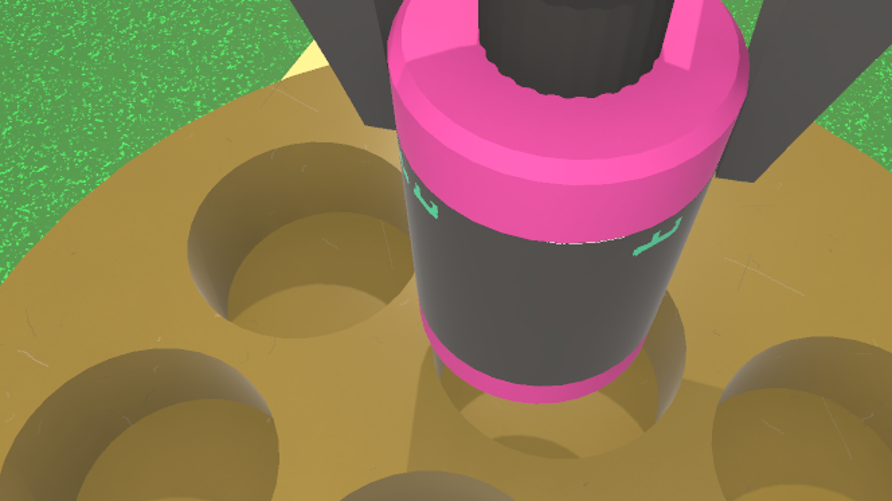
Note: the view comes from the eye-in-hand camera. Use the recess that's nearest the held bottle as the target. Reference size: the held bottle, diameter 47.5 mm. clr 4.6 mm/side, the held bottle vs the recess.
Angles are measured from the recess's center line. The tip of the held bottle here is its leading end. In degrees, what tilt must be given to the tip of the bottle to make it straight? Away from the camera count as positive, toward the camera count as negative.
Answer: +3°

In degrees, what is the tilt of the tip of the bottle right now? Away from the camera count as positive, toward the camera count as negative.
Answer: -3°

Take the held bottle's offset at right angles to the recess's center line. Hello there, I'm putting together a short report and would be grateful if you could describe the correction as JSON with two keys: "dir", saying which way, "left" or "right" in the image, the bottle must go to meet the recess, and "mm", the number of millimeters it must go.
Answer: {"dir": "right", "mm": 6}
